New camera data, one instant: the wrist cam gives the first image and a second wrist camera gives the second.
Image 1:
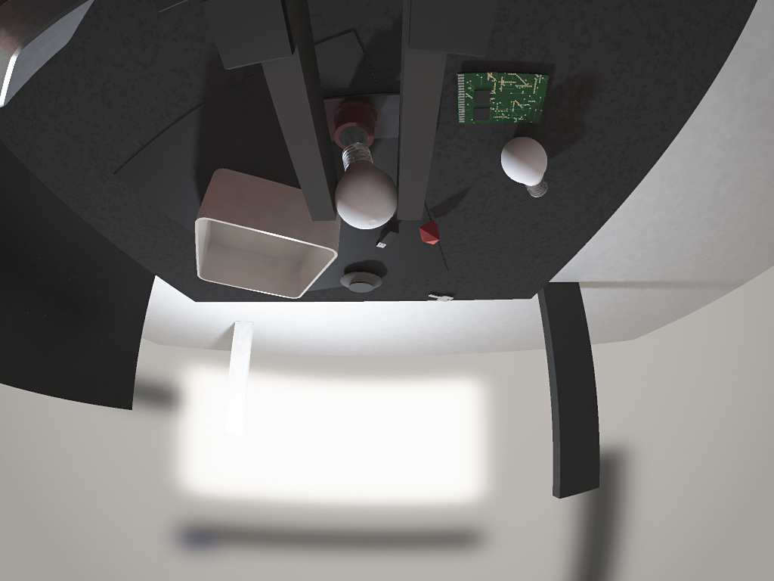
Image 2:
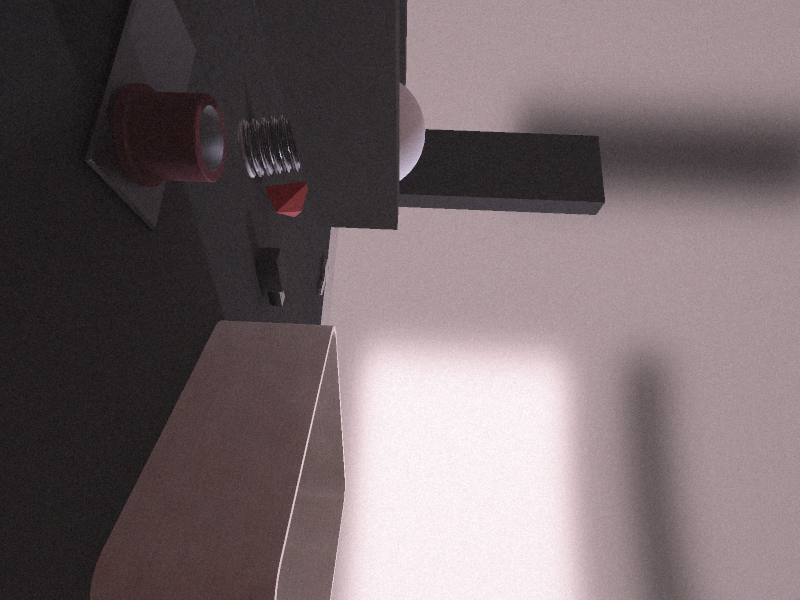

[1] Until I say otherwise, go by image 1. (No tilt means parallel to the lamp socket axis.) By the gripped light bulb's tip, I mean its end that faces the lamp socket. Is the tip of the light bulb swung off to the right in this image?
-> No.
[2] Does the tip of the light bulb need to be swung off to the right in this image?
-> Yes.
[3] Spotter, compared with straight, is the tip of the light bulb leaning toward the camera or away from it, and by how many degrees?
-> Away from the camera, 2°
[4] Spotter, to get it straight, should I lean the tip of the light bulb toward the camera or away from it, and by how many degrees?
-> Toward the camera, 2°
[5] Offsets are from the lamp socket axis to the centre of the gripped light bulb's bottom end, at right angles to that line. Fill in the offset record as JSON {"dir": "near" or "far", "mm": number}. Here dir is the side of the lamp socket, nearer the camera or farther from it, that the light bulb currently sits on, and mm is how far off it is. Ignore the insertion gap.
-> {"dir": "far", "mm": 5.6}
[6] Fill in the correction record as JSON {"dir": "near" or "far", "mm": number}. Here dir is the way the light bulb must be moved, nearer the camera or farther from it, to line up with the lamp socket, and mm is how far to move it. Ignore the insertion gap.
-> {"dir": "near", "mm": 5.6}
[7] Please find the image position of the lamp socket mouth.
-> [353, 137]
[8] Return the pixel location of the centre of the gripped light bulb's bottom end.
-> [355, 152]
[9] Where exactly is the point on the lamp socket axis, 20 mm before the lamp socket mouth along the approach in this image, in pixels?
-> [351, 159]
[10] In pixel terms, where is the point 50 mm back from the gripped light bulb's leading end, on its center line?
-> [370, 216]
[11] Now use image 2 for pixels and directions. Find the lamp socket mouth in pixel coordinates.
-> [212, 139]
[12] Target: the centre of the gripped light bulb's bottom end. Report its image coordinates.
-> [245, 149]
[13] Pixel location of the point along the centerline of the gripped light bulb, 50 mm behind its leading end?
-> [411, 126]
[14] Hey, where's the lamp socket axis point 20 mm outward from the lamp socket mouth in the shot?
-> [281, 141]
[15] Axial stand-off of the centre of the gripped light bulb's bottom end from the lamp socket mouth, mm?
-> 7.7 mm
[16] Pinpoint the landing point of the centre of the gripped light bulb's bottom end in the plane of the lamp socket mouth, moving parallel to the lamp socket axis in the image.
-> [219, 148]
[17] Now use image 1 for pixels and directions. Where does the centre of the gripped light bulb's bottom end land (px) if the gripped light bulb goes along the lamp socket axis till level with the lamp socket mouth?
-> [356, 144]
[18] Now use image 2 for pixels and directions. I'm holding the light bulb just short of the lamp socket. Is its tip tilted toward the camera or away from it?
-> Toward the camera.
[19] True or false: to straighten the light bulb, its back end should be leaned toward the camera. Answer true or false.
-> true
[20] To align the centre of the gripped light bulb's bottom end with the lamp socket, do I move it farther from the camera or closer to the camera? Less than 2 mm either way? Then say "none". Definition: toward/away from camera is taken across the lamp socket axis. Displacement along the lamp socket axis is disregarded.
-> Closer
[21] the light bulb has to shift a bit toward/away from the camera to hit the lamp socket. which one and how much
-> toward, 5.3 mm
